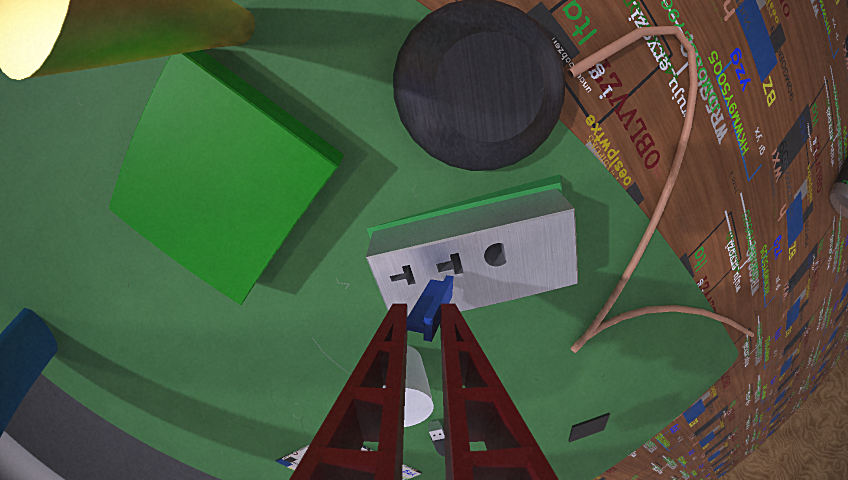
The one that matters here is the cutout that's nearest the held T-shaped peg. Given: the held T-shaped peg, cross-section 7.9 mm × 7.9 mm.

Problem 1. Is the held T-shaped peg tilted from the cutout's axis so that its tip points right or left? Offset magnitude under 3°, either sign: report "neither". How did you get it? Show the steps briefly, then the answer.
Tip at [441, 284]
20 mm back along its center line: [425, 315]
If it were straight, that would be at [444, 323]
The difference has a component of 18.3 px left
At about 3.39 px/mm, that's 18.3 / 3.39 = 5.4 mm
Its tail end leans asin(5.4 / 20) = 16° that way, so its tip points right
=> right

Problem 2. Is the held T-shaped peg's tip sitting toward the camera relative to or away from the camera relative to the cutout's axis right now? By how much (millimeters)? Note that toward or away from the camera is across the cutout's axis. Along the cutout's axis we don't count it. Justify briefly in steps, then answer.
Tip at [441, 284], cutout at [449, 266]
Gap along the axis ≈ 5.5 mm
Pushed straight in, it lands at [441, 275]
Its miss has a component of 8.3 px away from the camera
Scale that way ≈ 2.37 px/mm
Offset = 8.3 / 2.37 = 3.5 mm
=> away, 3.5 mm

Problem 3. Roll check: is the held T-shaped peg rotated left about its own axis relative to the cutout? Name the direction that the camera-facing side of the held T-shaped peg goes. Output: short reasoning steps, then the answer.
Across its tip, its midline runs from [432, 282] to [451, 285]
Matched to the cutout, that would run from [432, 284] to [451, 283]
So it's rolled about 15° right
=> no

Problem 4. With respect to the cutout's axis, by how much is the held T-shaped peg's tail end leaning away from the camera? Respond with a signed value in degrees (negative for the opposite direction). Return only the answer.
-9

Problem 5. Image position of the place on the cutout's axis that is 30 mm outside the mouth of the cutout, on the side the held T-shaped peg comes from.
[455, 323]

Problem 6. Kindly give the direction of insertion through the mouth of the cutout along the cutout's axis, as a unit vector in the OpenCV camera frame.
[0.00, -0.48, 0.88]

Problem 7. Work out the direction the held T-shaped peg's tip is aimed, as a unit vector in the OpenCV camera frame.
[0.28, -0.35, 0.89]

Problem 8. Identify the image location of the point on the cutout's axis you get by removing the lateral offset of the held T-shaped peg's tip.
[450, 274]
